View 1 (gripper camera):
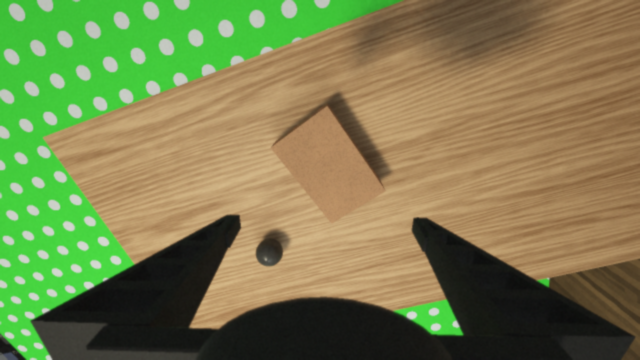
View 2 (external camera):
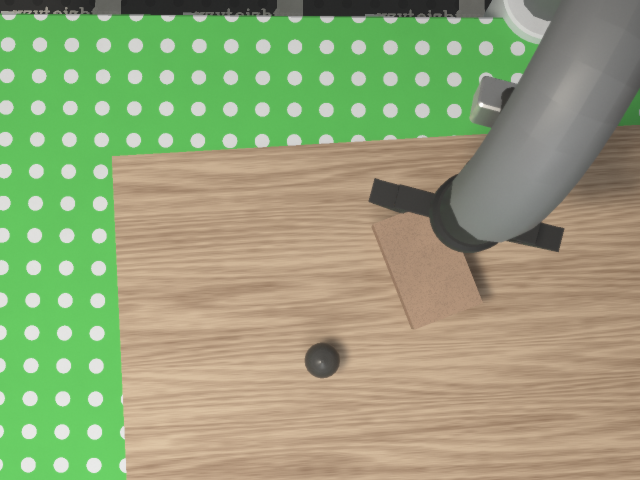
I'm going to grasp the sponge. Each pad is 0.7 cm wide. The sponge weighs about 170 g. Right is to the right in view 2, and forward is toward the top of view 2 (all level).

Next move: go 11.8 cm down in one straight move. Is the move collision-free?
Yes.
